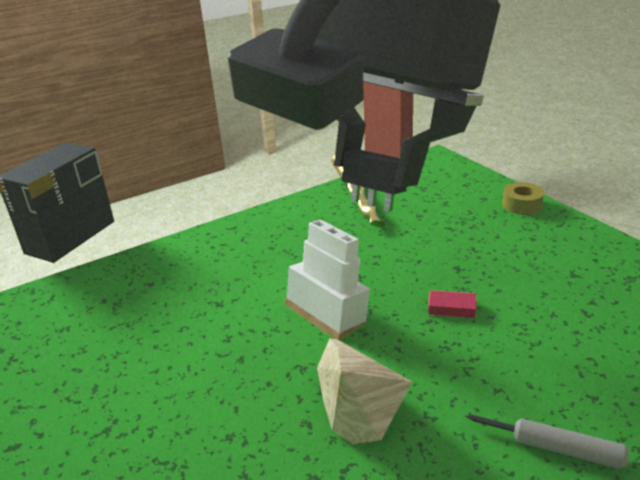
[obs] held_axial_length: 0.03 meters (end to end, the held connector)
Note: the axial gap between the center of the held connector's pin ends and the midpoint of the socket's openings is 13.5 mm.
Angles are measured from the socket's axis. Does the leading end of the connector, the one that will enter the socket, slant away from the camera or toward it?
toward
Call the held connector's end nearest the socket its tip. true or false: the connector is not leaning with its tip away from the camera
true
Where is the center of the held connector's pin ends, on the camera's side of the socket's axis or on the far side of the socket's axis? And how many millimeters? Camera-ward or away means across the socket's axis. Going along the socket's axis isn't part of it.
11.2 mm to the far side
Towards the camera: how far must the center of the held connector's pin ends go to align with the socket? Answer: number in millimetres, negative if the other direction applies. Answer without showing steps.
+11.2
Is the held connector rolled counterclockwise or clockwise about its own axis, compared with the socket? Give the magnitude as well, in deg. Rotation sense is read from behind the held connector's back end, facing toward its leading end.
8° counterclockwise
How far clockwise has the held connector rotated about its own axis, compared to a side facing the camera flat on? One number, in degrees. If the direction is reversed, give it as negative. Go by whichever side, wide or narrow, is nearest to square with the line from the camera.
+34
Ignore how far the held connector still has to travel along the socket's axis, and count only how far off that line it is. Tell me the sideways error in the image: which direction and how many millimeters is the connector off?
Right, 20.3 mm
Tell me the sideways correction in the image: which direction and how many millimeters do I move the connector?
Left, 20.3 mm
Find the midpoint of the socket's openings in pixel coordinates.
[333, 230]
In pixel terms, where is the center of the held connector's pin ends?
[371, 205]
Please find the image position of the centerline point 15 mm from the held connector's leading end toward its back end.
[373, 180]
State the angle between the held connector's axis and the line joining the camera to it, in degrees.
75
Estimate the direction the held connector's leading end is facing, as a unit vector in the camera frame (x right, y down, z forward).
[-0.08, 0.95, 0.31]
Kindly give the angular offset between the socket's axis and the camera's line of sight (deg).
66
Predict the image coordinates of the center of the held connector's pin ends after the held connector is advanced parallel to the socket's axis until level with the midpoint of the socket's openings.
[368, 226]
